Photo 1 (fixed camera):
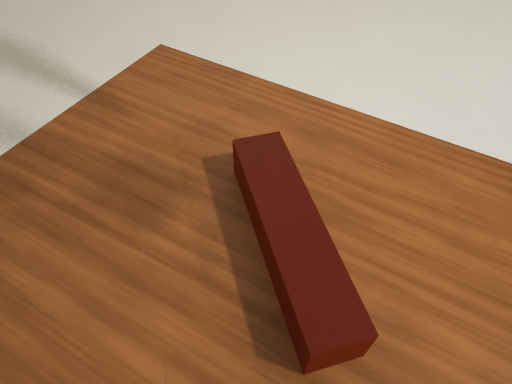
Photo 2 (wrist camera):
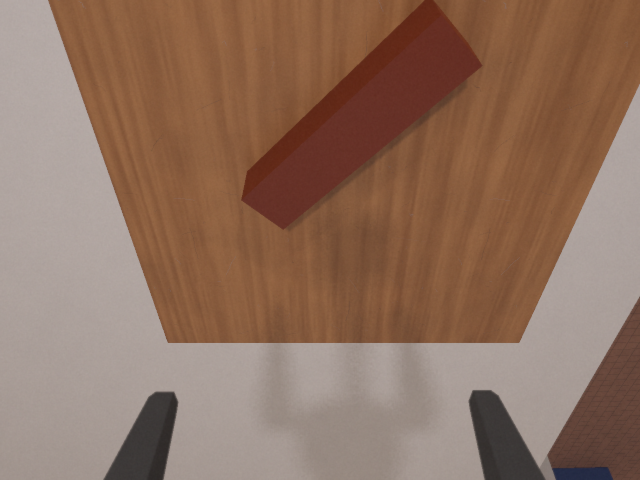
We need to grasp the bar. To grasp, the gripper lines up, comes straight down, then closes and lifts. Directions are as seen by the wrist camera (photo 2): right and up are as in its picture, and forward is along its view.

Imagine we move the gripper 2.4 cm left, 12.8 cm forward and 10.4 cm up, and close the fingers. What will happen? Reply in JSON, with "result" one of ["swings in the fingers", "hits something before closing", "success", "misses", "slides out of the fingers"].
{"result": "hits something before closing"}

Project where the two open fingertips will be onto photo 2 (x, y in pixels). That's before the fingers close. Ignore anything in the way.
[203, 114] and [345, 113]

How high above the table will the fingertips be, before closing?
1.7 cm
